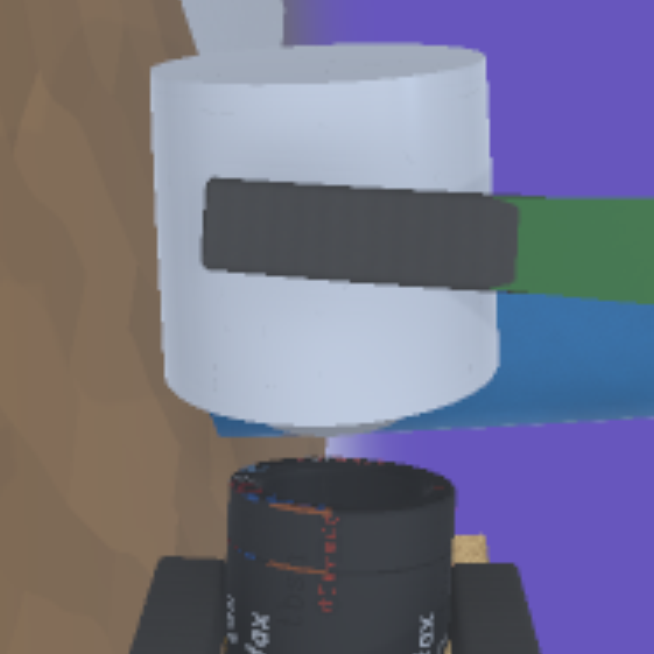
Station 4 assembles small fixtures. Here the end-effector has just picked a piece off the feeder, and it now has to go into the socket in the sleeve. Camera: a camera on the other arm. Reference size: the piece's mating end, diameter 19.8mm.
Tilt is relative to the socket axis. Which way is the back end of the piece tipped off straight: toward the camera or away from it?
The back end is tipped toward the camera.
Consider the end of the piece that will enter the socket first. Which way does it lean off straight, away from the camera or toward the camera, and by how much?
Away from the camera, 10°
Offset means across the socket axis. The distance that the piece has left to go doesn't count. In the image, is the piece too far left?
Yes
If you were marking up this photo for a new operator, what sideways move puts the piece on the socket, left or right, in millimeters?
Right, 2 mm
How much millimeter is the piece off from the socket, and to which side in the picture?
2 mm to the left
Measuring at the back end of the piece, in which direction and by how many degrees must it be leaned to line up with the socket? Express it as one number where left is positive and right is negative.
-5°
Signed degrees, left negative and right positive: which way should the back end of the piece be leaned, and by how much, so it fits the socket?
+5°
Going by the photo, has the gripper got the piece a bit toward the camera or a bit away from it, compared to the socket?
A bit away from the camera, 7 mm.
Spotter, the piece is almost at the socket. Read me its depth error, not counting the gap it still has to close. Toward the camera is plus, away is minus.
-7 mm
